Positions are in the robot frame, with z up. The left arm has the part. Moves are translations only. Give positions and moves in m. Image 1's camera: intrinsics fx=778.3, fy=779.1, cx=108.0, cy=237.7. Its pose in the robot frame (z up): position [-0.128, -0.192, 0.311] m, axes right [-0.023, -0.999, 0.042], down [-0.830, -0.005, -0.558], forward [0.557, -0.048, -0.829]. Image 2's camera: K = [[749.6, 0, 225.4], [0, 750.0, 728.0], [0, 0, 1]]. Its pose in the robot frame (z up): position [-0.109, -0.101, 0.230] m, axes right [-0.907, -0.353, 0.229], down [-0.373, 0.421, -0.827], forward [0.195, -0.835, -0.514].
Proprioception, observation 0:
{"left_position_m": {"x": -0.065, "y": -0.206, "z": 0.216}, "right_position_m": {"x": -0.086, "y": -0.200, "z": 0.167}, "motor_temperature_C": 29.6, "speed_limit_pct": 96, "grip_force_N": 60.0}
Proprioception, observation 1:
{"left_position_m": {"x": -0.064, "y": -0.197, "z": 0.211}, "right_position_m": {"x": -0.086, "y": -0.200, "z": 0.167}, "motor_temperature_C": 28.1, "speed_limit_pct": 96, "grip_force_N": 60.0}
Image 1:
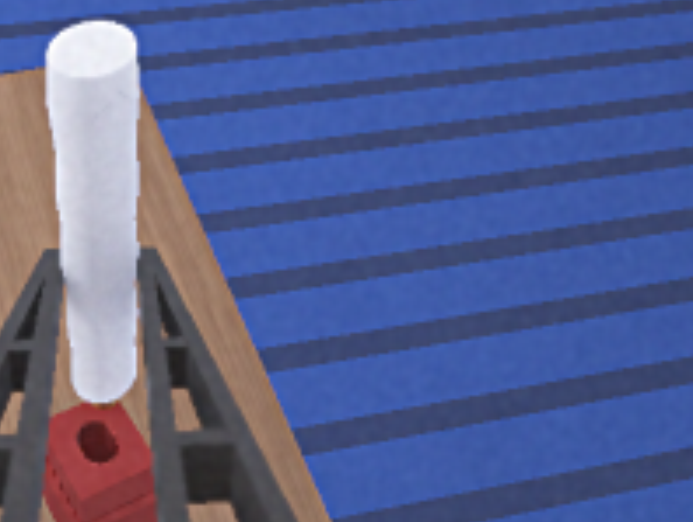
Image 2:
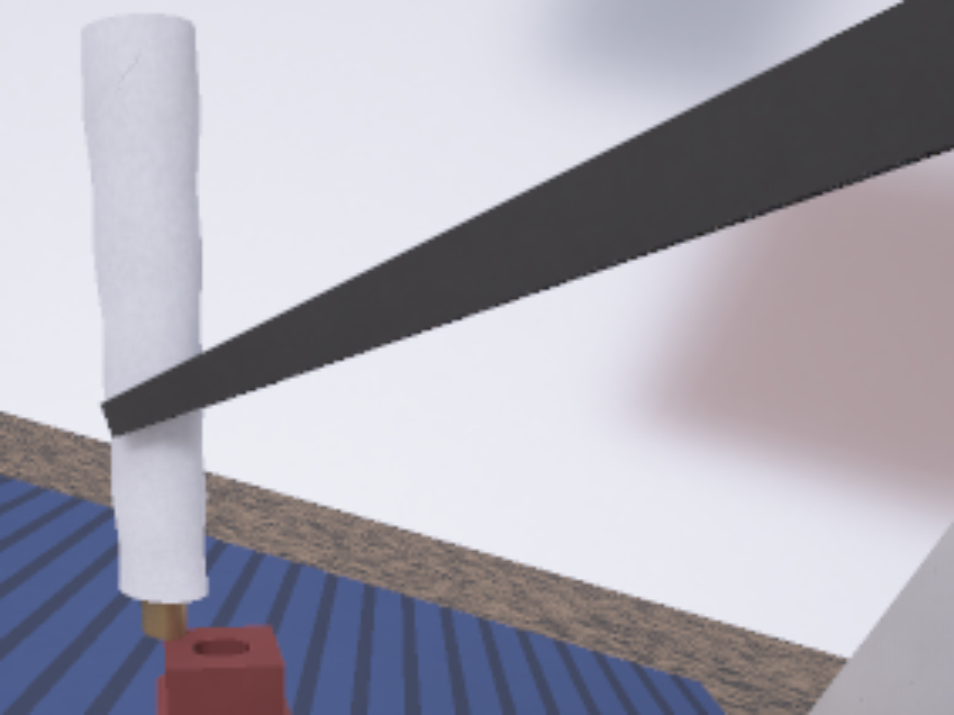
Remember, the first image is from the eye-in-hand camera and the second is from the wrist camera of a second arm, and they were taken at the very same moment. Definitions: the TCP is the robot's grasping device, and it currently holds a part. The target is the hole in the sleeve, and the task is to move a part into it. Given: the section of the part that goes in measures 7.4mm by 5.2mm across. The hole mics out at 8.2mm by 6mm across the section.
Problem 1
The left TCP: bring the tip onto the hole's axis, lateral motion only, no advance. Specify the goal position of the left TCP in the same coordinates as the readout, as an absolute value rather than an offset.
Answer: {"x": -0.074, "y": -0.195, "z": 0.213}
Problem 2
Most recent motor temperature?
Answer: 28.1 C
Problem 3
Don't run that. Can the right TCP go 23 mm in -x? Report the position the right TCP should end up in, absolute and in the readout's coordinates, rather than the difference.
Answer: {"x": -0.109, "y": -0.200, "z": 0.167}
